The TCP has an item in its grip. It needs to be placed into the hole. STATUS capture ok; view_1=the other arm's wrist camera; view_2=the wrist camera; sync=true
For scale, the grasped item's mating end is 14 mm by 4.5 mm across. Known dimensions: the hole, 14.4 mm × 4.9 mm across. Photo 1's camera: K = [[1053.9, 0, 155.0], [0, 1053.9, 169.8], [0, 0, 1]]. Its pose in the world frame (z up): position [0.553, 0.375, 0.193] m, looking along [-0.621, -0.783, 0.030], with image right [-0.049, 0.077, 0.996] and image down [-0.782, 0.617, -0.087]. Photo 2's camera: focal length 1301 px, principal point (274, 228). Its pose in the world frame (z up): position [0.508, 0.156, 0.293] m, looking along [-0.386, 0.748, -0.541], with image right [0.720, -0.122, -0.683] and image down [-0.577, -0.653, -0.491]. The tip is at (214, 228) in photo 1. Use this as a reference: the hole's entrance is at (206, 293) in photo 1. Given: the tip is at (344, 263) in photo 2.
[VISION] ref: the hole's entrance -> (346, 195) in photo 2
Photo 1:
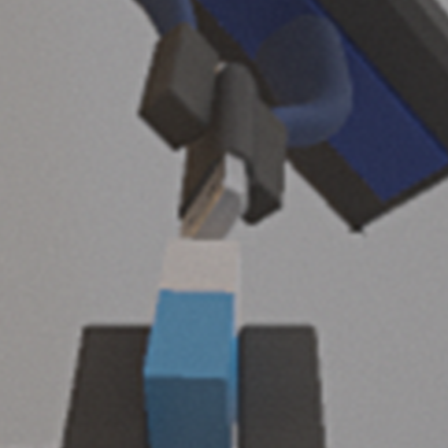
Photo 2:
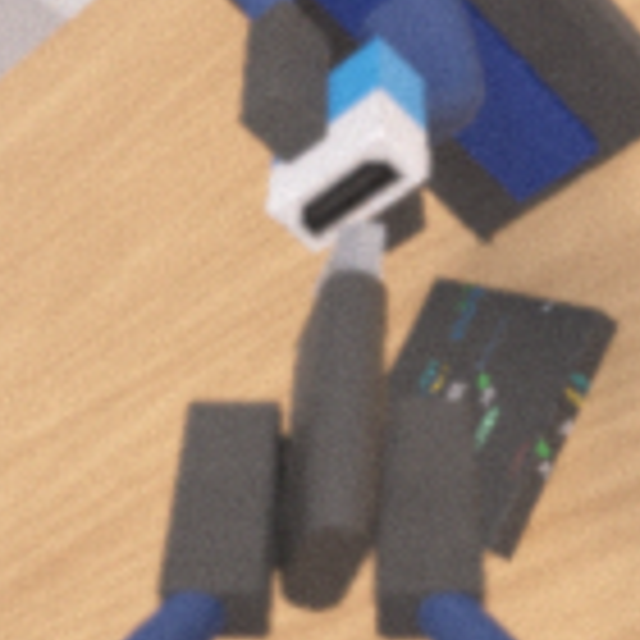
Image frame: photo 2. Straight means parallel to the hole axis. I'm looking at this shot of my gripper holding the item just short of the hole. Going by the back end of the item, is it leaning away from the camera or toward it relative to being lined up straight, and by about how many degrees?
Away from the camera, 4°
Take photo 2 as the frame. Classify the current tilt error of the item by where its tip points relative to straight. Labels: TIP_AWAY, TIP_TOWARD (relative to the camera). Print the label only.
TIP_TOWARD
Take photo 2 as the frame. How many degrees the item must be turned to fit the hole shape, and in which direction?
31° clockwise
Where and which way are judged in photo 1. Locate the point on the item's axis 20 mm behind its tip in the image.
(218, 158)
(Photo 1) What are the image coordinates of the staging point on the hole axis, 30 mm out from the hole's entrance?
(222, 164)
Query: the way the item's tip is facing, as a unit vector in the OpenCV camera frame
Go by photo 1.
[-0.09, 0.51, -0.86]
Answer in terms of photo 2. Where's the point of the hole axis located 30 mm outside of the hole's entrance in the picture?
(341, 356)
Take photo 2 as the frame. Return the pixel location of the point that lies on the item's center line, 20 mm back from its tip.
(336, 391)
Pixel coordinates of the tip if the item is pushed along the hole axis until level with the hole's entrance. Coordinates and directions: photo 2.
(346, 195)
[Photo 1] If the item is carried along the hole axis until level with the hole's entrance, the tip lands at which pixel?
(206, 293)
